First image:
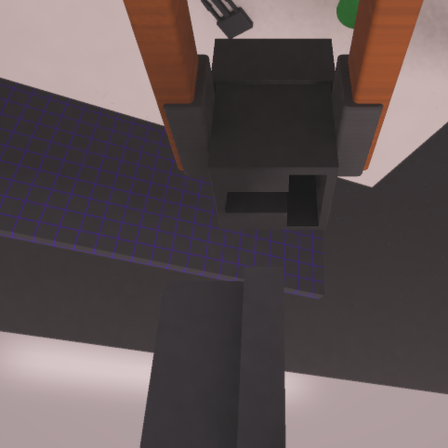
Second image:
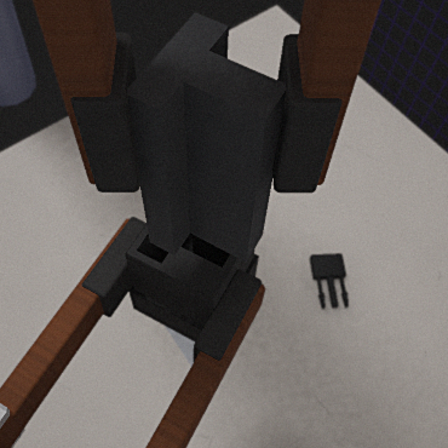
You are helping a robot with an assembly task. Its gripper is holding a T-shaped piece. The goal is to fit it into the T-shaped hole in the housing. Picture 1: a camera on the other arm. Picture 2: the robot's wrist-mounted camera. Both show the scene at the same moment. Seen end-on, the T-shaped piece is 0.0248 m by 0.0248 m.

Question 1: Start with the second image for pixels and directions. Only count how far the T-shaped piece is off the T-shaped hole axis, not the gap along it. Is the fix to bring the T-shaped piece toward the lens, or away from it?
Away from the lens, 11 mm.

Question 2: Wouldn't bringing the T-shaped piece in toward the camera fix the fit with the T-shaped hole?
No

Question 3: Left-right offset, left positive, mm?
-6 mm

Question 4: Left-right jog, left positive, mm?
6 mm

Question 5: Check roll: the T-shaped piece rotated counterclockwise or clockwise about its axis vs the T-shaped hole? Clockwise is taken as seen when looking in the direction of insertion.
clockwise

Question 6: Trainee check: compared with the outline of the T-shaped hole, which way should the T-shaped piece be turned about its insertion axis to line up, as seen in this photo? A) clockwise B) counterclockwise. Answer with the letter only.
B
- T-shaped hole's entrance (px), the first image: [273, 202]
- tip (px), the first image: [224, 288]
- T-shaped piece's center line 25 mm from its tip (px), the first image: [216, 417]
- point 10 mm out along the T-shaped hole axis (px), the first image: [273, 236]
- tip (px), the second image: [213, 227]
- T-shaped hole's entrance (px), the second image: [193, 235]
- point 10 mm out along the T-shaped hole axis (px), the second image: [193, 220]
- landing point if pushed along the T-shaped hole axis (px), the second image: [213, 268]
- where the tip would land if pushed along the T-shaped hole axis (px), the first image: [231, 188]
